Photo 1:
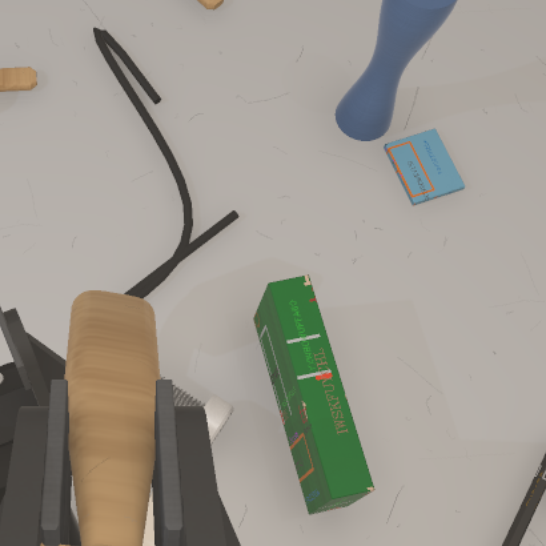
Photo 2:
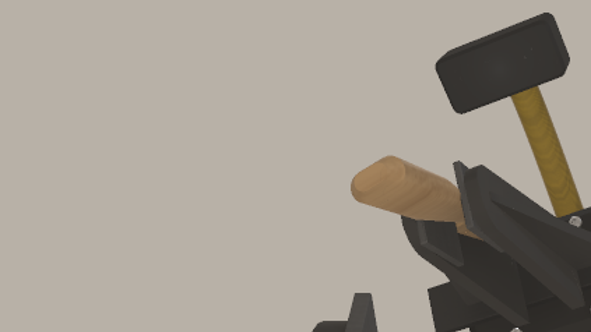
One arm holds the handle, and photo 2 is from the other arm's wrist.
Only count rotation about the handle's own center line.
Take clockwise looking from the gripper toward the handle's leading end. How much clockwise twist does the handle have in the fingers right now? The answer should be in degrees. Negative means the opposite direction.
10.7
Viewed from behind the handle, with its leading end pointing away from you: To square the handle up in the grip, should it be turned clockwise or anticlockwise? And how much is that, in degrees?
10.7° anticlockwise
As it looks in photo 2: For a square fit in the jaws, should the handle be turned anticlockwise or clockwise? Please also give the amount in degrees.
10.7° clockwise
